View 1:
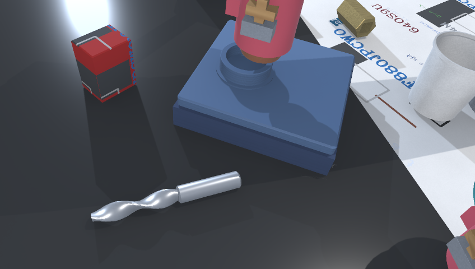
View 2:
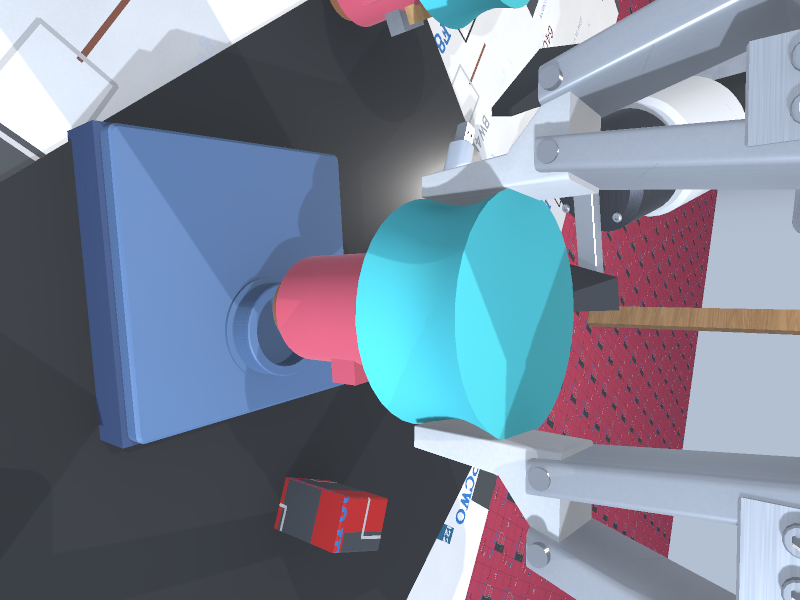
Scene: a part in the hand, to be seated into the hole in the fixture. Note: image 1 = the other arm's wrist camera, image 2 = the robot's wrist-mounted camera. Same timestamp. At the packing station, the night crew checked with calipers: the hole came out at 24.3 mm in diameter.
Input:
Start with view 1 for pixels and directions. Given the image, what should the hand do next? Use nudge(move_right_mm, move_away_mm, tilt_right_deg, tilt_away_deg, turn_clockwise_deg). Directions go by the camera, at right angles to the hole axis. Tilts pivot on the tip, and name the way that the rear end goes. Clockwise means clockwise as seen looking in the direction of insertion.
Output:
nudge(-7.1, 1.6, 0, 0, 0)

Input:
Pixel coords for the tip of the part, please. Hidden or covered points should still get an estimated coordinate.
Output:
(260, 50)

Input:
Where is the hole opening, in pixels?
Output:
(247, 56)

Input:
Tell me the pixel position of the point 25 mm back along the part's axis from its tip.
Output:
(268, 10)

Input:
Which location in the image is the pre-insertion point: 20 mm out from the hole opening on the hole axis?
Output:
(251, 26)

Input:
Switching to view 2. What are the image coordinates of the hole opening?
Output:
(287, 329)

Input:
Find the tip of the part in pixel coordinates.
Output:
(301, 307)

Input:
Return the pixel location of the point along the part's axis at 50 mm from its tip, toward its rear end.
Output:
(428, 311)

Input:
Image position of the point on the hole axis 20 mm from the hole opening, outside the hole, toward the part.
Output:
(330, 332)

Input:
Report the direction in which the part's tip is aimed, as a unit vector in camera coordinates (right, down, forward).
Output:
[-0.78, -0.01, 0.63]

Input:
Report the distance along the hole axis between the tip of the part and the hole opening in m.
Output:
0.0070 m

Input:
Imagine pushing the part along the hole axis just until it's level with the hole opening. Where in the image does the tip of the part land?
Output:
(287, 306)

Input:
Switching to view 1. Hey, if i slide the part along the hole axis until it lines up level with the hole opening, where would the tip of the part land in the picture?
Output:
(259, 60)

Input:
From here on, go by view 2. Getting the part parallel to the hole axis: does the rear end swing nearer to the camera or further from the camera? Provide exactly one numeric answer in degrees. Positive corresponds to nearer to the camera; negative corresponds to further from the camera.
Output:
0
